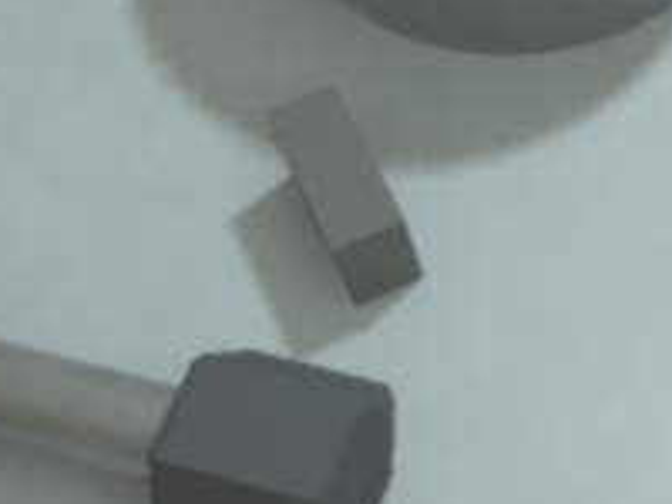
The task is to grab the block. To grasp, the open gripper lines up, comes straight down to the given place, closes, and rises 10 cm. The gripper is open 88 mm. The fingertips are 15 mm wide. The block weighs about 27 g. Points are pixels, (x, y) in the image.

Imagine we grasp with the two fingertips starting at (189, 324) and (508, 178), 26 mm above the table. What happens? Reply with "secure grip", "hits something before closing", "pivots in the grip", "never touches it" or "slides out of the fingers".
secure grip
